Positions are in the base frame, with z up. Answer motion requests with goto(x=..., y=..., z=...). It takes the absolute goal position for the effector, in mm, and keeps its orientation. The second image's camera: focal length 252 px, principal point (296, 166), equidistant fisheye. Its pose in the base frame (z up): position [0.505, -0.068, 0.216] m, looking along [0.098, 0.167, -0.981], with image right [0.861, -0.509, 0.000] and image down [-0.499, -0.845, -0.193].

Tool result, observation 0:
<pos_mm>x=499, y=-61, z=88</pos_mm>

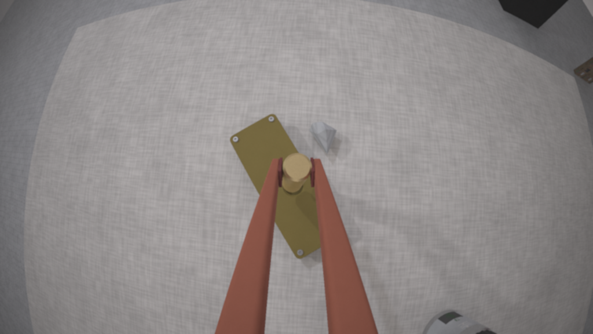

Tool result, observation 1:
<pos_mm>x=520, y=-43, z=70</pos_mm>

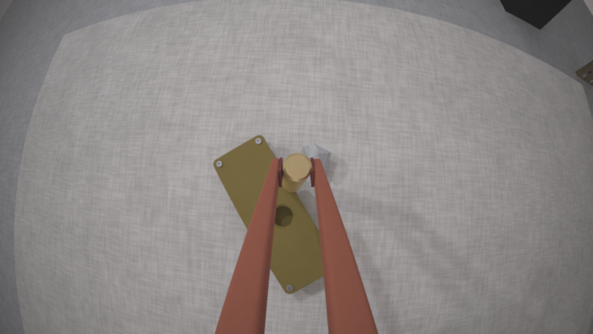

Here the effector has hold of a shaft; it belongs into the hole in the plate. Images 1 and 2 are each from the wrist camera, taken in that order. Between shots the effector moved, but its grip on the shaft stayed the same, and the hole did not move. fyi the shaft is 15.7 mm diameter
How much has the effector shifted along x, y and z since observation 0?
x=21, y=18, z=-18
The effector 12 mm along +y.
goto(x=520, y=-31, z=70)
